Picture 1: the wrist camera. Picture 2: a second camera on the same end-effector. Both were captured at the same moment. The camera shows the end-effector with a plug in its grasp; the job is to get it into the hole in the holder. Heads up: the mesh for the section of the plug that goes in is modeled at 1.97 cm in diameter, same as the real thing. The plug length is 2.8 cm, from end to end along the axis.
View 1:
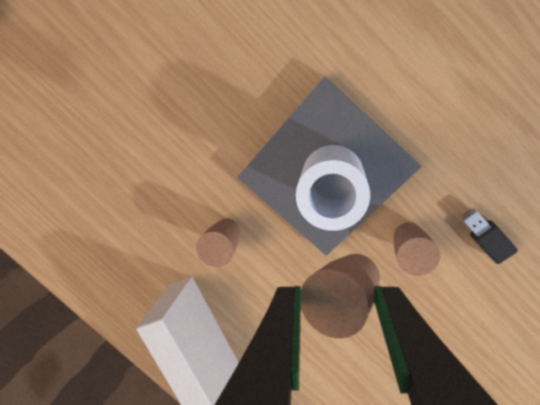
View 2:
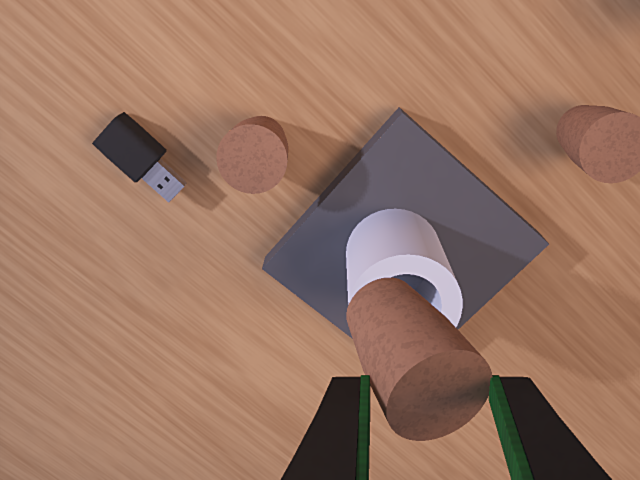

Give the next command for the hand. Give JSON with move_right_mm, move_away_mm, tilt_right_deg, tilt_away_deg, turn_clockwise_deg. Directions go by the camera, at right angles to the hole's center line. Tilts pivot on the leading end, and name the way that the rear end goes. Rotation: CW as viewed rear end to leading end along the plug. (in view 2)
{"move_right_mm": 5.9, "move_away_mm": 19.7, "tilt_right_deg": -16, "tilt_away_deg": -12, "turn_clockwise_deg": 0}
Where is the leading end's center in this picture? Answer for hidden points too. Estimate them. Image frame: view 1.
(357, 275)
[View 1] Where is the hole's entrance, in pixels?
(332, 196)
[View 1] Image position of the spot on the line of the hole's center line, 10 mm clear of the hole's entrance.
(332, 203)
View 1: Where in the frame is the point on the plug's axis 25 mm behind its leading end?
(336, 300)
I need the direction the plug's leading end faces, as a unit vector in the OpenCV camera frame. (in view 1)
[0.45, -0.14, 0.88]
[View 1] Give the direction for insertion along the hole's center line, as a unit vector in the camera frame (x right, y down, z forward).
[0.15, -0.30, 0.94]
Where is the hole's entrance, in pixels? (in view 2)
(405, 307)
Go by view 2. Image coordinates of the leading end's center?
(380, 308)
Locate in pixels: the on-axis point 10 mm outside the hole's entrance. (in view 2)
(409, 324)
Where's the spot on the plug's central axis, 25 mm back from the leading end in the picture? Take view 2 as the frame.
(431, 384)
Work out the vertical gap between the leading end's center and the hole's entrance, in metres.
0.036 m
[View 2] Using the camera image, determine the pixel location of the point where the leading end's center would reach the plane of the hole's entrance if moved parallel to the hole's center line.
(371, 246)
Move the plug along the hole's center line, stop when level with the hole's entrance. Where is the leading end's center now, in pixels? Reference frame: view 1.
(352, 236)
